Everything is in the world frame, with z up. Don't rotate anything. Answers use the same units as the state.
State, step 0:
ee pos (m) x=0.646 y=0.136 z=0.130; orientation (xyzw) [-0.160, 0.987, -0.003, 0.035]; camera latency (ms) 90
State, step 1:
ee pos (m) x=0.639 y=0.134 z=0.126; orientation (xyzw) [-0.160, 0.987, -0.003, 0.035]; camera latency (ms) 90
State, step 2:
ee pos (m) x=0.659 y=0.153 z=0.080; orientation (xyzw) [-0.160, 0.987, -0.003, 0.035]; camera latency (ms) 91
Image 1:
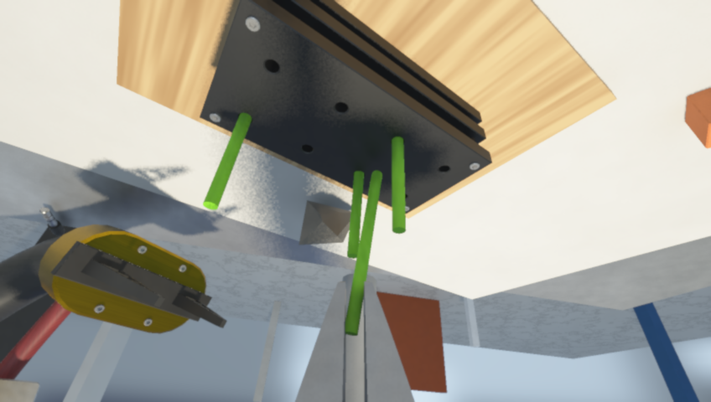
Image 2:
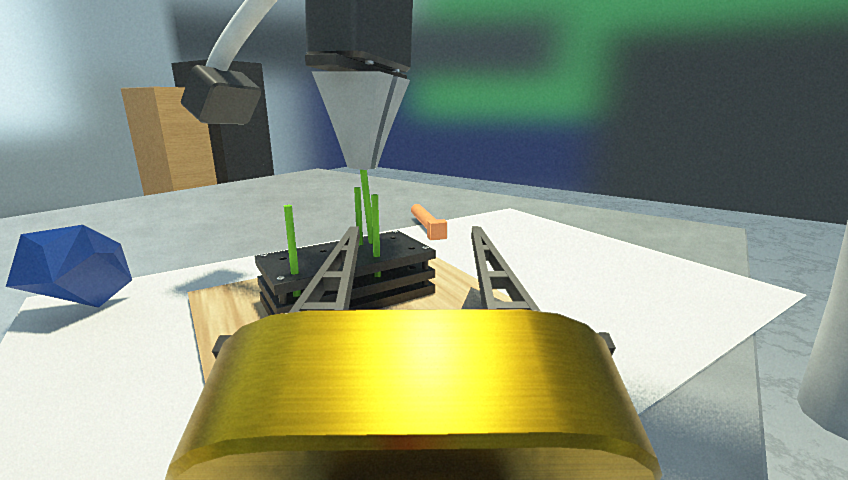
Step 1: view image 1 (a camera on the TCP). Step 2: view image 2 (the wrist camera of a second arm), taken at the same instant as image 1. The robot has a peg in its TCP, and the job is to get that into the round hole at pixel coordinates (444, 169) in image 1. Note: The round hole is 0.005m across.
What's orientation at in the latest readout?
[-0.160, 0.987, -0.003, 0.035]

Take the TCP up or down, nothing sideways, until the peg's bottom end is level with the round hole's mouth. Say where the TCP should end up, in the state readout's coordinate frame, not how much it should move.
x=0.659 y=0.153 z=0.076

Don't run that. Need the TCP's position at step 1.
x=0.639 y=0.134 z=0.126
